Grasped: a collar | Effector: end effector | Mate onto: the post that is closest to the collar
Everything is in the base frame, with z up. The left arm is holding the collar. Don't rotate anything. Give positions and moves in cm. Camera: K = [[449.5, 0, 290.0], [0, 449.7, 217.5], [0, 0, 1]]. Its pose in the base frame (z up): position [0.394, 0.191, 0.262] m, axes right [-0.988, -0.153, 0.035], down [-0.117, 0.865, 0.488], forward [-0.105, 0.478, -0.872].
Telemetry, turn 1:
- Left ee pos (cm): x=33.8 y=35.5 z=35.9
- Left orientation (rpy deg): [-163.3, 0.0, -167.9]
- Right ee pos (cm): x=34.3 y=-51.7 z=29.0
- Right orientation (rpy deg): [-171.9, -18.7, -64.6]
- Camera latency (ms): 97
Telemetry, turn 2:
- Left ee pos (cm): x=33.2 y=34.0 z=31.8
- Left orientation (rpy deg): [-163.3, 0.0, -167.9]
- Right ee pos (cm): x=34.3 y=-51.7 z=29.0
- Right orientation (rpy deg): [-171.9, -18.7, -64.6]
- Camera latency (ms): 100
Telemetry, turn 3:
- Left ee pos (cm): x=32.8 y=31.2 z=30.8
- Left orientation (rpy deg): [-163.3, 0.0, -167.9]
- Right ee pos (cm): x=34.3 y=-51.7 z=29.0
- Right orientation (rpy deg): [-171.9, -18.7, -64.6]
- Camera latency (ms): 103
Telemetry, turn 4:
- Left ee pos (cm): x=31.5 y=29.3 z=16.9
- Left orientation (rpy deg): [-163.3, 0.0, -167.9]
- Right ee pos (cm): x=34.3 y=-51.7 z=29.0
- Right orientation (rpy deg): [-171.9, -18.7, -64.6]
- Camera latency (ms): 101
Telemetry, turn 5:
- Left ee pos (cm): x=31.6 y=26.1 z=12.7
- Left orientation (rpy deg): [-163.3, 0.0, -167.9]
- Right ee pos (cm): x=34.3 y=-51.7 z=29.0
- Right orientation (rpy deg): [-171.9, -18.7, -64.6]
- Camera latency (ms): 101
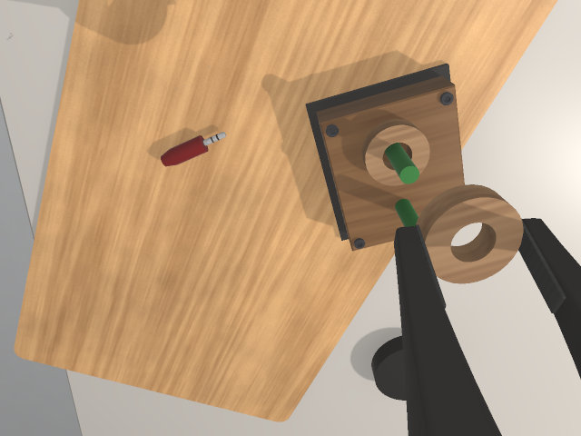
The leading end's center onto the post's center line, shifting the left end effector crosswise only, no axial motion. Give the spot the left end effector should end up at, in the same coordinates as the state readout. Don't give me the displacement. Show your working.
Now at x=31.6 y=26.1 z=12.7
Move by x=0.1 y=0.6 z=0.0
x: 31.6 + 0.1 = 31.7
y: 26.1 + 0.6 = 26.7
z: 12.7 + 0.0 = 12.7
Answer: x=31.7 y=26.7 z=12.7
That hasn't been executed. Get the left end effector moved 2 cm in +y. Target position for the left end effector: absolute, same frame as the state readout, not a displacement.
x=31.6 y=28.1 z=12.7
